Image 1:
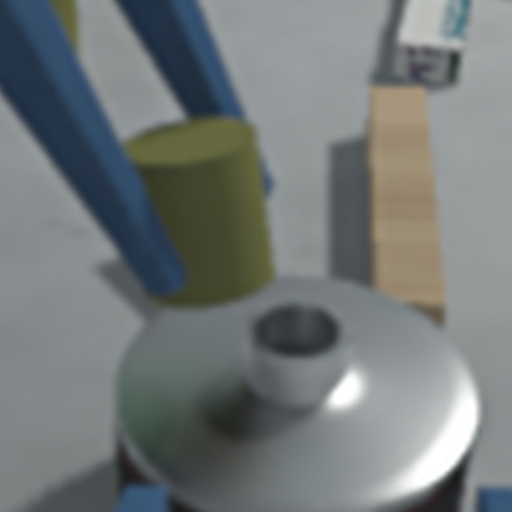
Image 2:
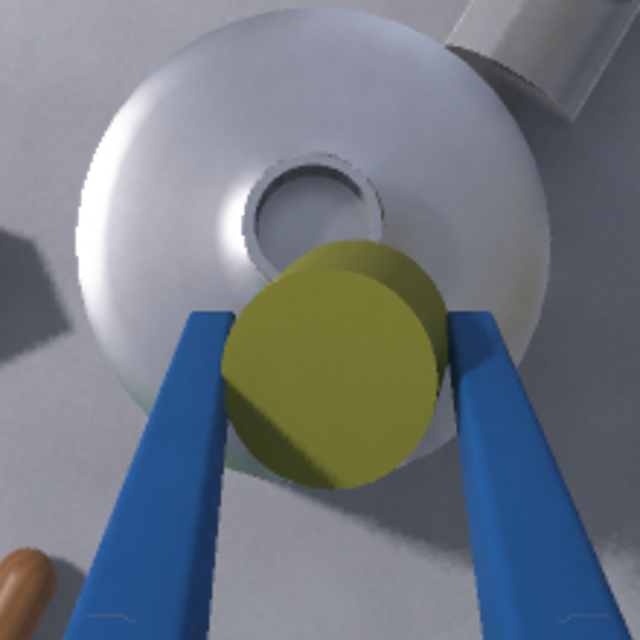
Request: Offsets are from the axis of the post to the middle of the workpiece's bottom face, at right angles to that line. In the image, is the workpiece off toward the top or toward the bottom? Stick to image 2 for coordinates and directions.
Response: Bottom

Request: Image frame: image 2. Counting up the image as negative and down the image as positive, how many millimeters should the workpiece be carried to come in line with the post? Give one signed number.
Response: -15 mm

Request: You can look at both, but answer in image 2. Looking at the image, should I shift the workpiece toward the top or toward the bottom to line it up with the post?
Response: Shift it toward the top of the image.

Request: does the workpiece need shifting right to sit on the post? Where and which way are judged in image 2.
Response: no

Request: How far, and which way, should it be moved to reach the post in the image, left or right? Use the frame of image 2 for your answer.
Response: 5 mm left

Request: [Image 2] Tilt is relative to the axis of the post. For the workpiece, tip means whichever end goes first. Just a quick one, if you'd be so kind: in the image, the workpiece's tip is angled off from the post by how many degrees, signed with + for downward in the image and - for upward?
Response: -14°

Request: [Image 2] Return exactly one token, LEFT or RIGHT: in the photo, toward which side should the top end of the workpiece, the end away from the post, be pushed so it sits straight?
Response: RIGHT

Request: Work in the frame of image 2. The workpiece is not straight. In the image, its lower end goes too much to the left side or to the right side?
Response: right

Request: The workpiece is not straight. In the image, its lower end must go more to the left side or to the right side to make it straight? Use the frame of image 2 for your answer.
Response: left
